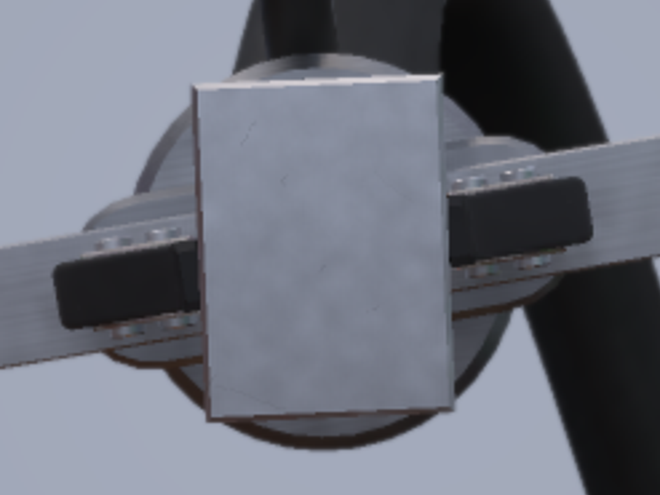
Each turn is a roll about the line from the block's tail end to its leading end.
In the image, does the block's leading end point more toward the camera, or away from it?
Toward

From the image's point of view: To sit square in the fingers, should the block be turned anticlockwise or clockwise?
Anticlockwise

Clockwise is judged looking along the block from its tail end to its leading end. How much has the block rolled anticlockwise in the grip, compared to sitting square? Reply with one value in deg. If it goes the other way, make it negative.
7

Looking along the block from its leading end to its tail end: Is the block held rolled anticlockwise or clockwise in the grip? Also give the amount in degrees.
Clockwise, 7 degrees

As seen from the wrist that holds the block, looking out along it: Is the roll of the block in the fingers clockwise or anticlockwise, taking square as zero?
Anticlockwise
